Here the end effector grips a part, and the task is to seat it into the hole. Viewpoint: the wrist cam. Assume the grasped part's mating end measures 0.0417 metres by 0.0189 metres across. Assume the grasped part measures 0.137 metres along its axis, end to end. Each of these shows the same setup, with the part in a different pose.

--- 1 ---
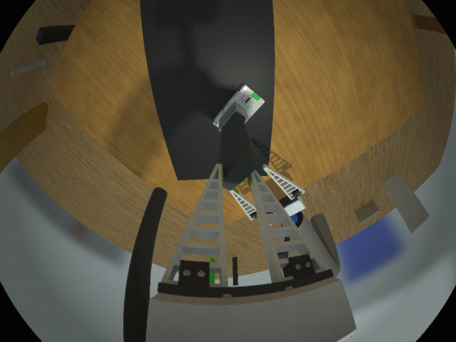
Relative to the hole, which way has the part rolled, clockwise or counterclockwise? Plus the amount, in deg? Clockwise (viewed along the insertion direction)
0°

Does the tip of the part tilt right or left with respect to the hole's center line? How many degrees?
0°

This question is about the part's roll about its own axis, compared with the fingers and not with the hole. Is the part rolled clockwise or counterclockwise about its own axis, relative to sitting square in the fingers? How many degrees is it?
clockwise, 30°

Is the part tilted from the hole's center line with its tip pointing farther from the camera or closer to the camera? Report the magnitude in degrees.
0°
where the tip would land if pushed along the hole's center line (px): [232, 123]
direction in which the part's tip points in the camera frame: [-0.01, -0.62, 0.78]

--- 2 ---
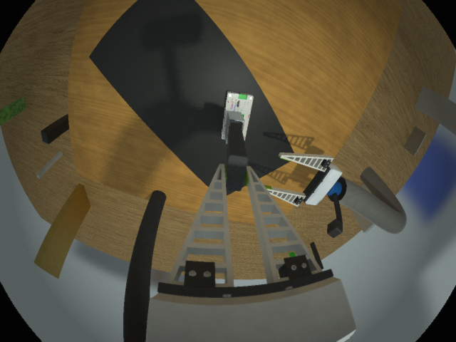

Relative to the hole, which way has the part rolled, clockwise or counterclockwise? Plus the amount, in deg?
0°

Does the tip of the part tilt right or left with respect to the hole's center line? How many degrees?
right, 3°

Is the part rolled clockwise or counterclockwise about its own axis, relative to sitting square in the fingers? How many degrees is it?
0°

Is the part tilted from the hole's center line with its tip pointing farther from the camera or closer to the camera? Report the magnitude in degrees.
farther, 8°
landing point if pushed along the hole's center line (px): [233, 132]
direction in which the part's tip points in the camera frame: [0.02, -0.49, 0.87]

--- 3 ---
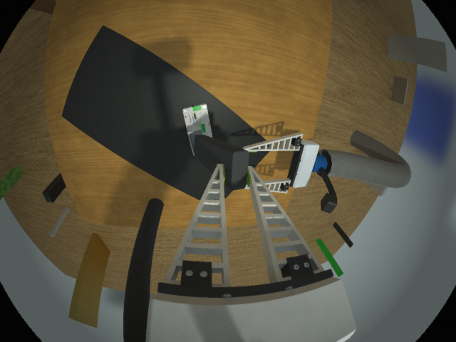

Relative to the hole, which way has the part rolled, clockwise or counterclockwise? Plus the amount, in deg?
clockwise, 15°

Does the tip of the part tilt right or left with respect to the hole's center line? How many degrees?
left, 16°

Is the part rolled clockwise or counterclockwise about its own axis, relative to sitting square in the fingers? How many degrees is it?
counterclockwise, 3°

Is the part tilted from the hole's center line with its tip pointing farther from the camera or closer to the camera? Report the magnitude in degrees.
farther, 10°
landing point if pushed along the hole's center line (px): [198, 140]
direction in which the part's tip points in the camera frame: [-0.46, -0.30, 0.83]
